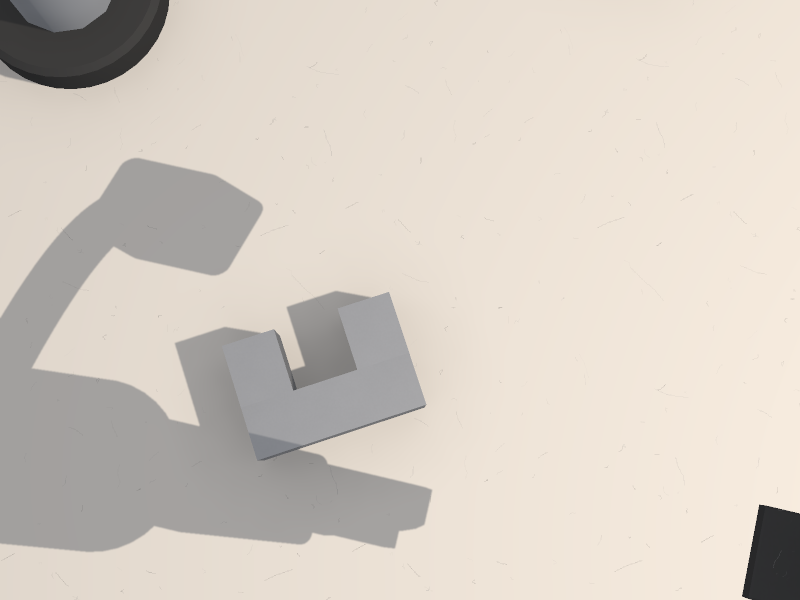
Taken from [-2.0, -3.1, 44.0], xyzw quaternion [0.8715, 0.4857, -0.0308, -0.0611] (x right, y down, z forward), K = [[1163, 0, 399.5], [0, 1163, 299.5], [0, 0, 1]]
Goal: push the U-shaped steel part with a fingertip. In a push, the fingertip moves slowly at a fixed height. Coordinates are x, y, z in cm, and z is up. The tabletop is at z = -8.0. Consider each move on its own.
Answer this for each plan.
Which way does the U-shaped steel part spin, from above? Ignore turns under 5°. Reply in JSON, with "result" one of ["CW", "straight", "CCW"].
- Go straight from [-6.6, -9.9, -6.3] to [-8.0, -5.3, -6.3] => {"result": "CW"}
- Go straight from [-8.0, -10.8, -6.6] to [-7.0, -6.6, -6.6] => {"result": "straight"}
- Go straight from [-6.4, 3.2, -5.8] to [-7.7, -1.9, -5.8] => {"result": "CCW"}
